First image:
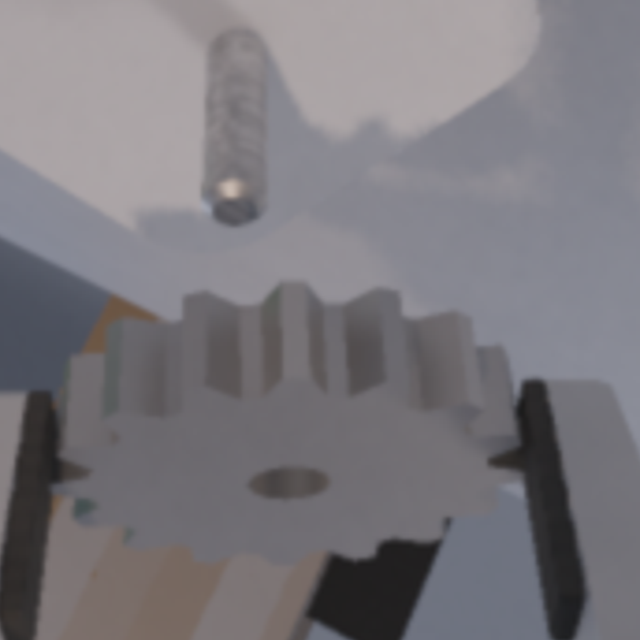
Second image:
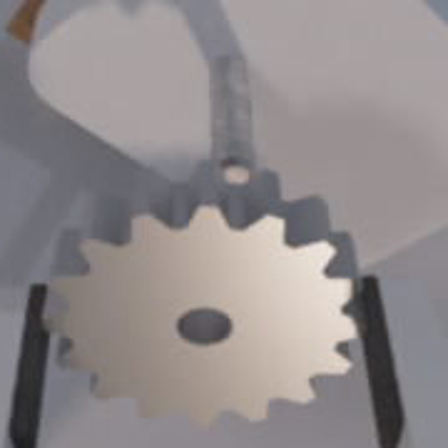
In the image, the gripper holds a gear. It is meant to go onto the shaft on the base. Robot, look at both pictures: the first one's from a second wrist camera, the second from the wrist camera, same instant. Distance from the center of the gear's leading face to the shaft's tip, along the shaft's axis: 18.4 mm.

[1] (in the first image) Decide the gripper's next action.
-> Tilt the gear's back end 8° closer to the camera, pivoting on its leading end. Shift the gear 4.7 mm left and 2.5 mm closer to the camera. Then push it straight on.

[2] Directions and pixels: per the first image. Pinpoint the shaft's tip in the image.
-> (234,211)

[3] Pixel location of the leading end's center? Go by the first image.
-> (286,394)

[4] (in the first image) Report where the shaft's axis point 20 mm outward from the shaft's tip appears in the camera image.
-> (231,395)

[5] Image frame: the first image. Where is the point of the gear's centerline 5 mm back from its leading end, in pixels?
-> (288,451)

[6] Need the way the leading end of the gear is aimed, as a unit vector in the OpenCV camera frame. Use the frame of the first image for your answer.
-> [-0.04, -0.74, 0.67]

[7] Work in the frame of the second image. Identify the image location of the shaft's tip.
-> (234,176)

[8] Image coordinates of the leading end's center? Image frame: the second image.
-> (204,277)

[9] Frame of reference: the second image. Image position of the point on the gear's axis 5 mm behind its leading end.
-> (204,308)

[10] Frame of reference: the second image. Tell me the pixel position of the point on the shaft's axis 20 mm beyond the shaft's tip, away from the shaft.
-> (241,298)

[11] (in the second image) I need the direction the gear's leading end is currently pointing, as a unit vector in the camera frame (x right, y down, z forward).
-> [0.00, -0.51, 0.86]

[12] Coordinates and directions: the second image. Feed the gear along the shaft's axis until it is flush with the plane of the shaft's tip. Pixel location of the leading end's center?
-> (202,165)

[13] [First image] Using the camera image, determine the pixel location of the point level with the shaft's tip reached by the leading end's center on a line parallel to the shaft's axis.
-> (282,228)
